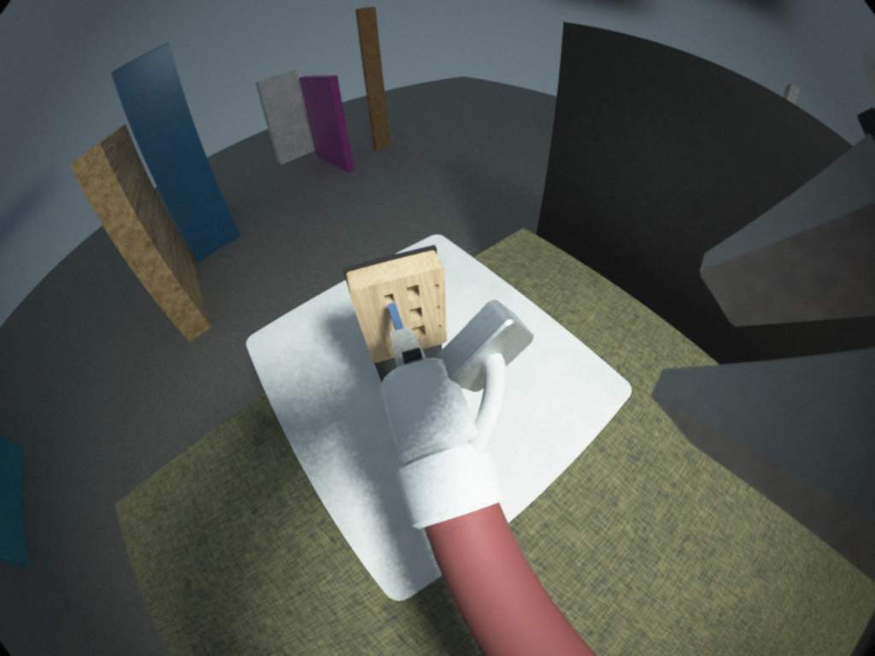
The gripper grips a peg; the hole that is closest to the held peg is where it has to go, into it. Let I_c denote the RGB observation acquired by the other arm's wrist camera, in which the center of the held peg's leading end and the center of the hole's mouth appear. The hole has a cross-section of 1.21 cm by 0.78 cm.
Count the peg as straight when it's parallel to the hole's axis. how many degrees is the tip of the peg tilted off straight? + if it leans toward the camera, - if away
+15°
